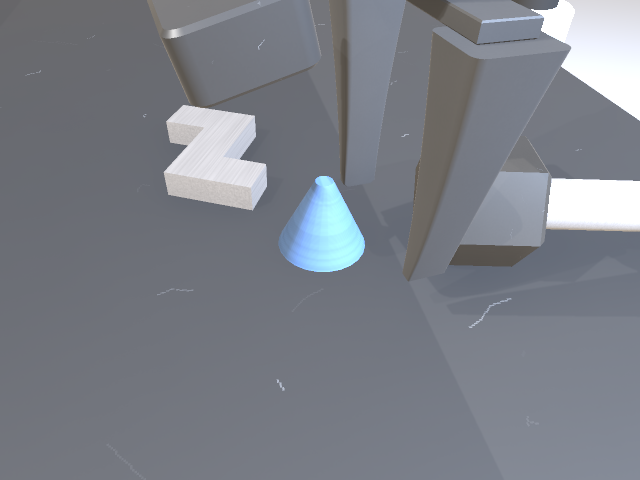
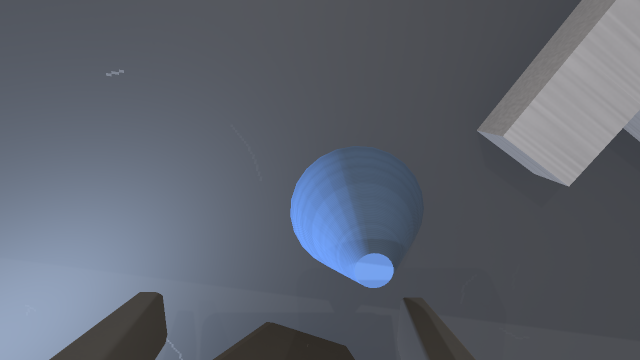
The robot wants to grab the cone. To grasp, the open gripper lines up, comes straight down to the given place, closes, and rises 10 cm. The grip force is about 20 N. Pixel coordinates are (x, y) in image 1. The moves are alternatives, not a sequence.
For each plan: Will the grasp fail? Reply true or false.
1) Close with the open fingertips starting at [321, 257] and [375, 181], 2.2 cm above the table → true
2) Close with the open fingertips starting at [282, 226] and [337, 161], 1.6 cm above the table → true
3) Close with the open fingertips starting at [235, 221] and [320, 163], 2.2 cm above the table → true
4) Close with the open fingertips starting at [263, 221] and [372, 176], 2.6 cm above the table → false
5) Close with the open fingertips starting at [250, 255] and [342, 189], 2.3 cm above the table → false
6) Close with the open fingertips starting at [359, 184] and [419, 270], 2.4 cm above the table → true
